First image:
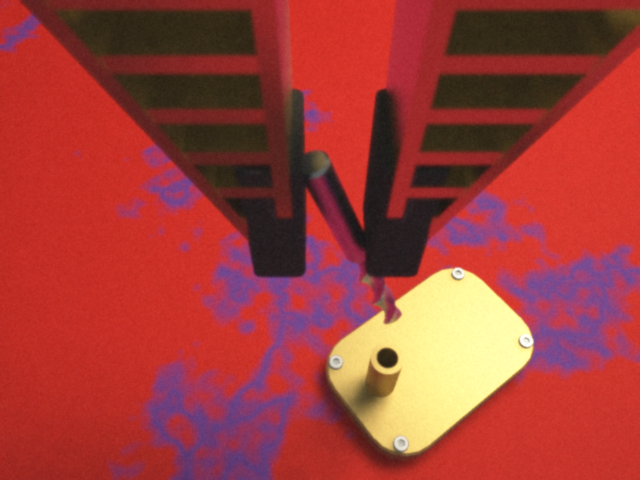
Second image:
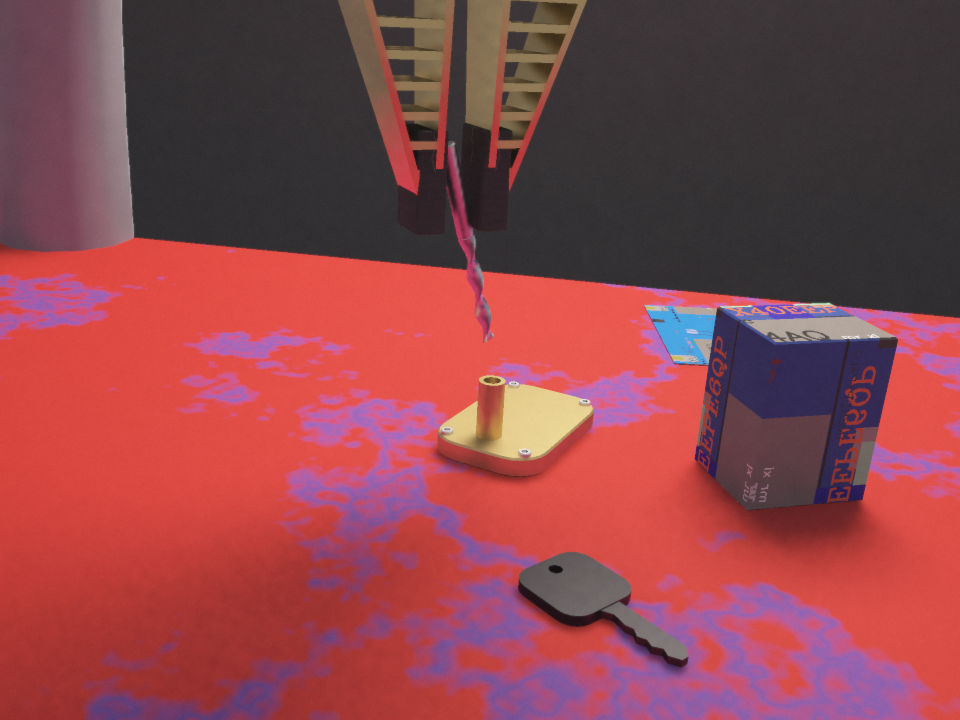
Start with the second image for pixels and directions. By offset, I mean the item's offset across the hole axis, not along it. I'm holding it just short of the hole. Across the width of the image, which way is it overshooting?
To the left.

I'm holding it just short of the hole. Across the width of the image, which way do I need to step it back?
To the right.

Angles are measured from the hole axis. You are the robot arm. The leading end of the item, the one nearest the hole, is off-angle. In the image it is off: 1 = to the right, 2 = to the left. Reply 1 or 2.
1

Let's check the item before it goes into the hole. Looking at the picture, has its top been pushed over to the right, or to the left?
Left

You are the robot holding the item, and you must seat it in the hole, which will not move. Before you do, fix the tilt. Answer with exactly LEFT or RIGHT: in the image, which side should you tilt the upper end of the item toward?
RIGHT

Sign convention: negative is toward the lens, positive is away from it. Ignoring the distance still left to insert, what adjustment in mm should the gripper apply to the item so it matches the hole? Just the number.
-5.2

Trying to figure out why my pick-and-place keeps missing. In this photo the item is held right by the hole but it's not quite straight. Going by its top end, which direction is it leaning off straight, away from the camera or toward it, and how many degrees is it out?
Toward the camera, 11°

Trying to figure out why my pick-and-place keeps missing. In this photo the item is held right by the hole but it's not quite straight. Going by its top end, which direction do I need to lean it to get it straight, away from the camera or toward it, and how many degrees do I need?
Away from the camera, 11°
